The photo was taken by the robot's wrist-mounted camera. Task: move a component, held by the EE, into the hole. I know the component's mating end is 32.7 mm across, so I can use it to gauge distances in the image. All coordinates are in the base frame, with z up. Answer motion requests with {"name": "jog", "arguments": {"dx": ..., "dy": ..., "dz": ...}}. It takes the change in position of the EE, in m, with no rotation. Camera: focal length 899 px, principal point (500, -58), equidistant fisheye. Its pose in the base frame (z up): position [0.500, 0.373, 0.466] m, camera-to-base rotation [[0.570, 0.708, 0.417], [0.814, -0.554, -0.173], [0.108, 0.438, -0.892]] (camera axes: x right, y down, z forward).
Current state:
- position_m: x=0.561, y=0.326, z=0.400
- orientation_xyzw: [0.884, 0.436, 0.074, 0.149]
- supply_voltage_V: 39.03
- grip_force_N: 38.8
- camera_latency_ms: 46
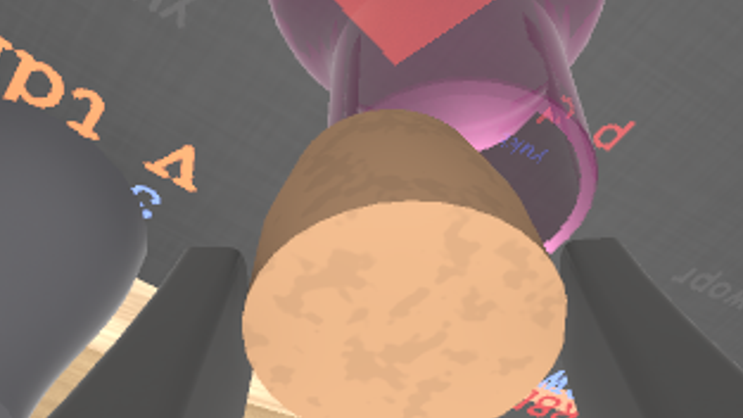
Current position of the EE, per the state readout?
x=0.561, y=0.326, z=0.400
